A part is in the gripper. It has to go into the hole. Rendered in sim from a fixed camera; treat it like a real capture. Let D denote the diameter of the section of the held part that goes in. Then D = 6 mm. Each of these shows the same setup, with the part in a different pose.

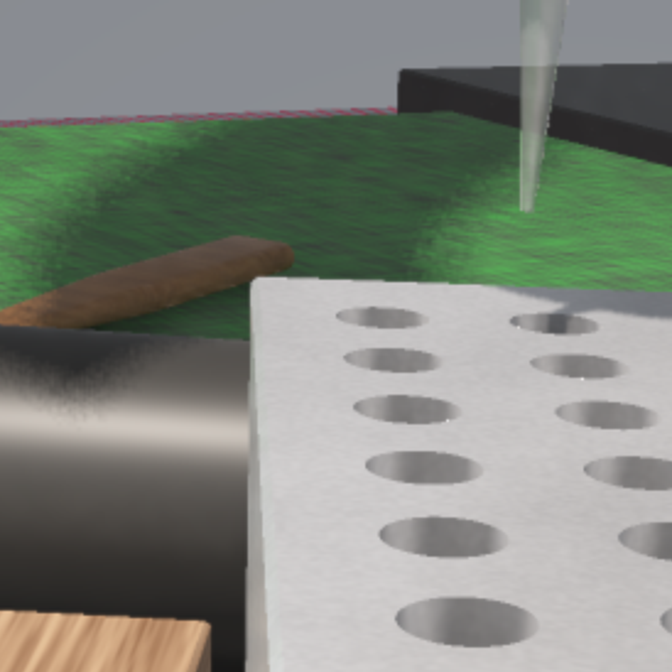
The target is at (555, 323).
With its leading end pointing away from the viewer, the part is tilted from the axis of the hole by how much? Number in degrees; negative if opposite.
-2
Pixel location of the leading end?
(527, 210)

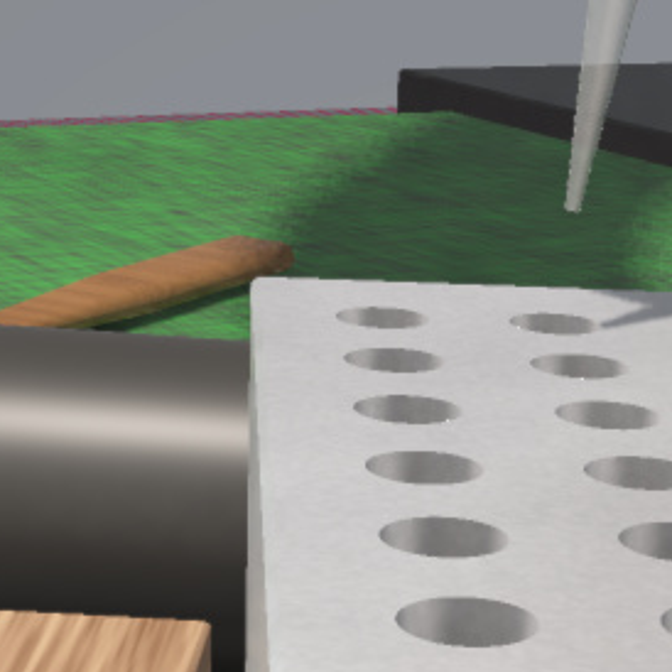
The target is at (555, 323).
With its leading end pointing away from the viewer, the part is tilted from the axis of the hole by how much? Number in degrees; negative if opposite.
-10
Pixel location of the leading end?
(571, 211)

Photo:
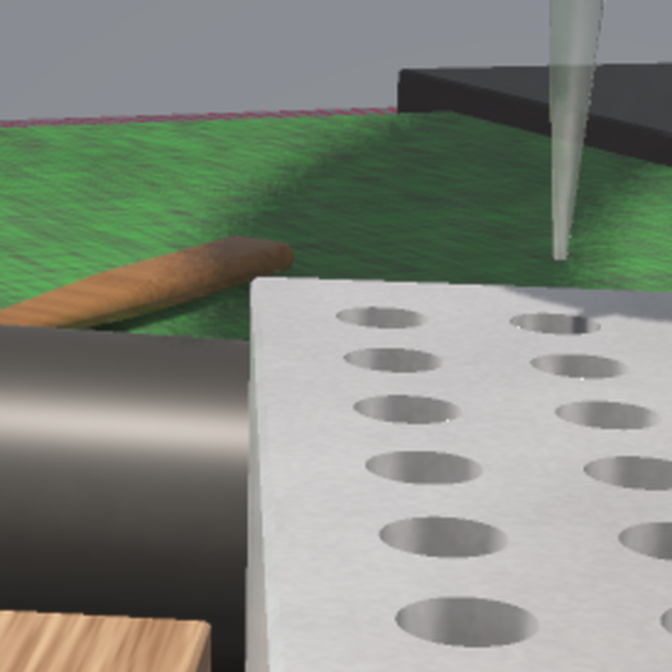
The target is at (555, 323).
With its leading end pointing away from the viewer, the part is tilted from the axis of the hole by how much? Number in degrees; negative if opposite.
0
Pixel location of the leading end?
(559, 258)

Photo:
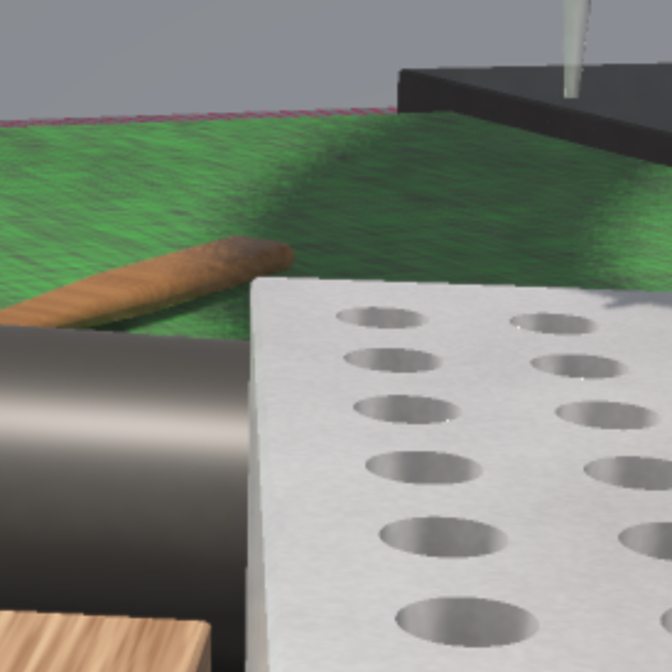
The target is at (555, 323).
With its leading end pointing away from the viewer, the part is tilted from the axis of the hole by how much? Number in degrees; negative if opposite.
1
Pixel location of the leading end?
(571, 97)

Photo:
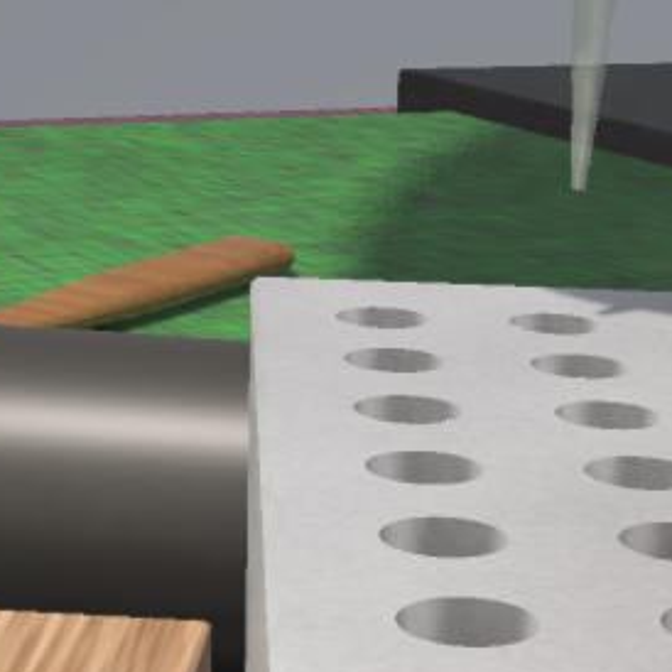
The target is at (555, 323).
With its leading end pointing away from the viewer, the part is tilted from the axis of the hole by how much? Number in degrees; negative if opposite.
-1
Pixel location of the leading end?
(578, 188)

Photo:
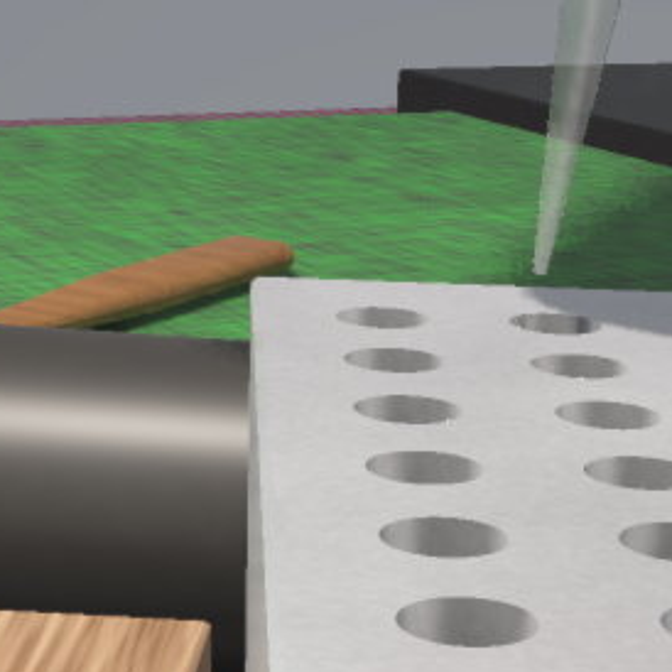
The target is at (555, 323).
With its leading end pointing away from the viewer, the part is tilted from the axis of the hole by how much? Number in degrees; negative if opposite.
5
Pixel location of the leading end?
(539, 272)

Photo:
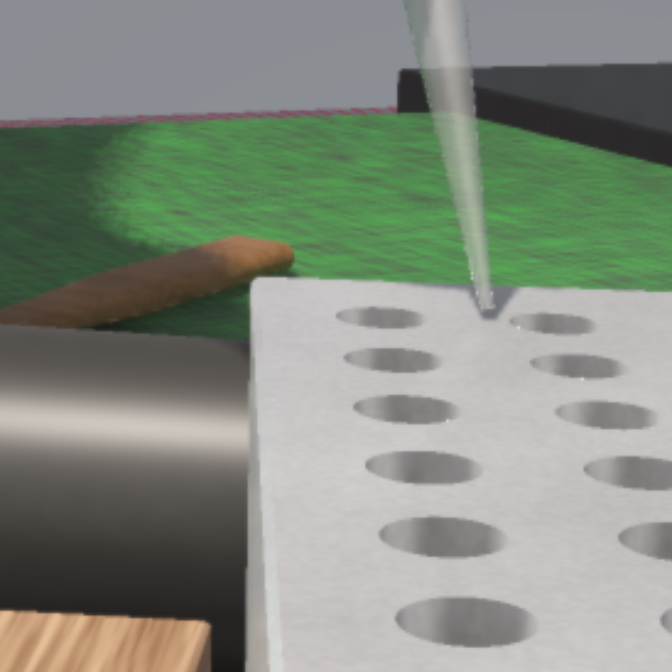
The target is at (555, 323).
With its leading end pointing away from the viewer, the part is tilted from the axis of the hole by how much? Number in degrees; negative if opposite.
-15
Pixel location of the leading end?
(487, 309)

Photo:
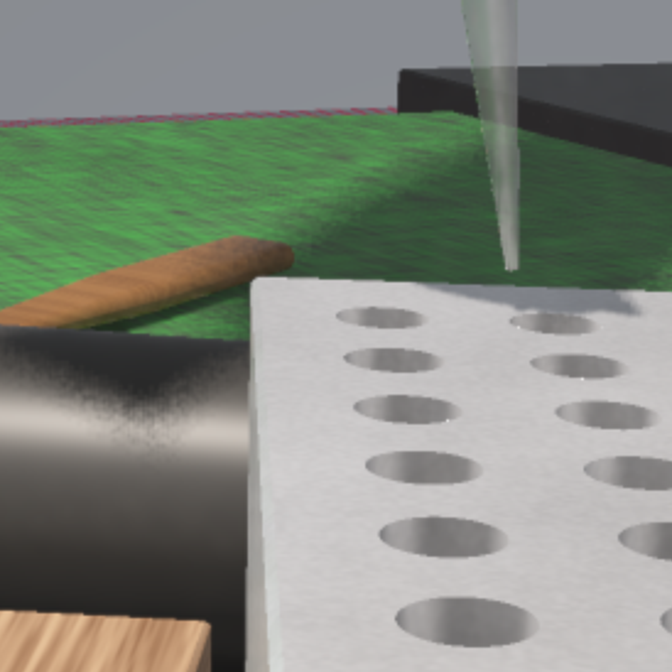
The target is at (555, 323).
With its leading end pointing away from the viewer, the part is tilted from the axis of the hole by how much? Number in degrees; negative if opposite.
1
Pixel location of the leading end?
(512, 268)
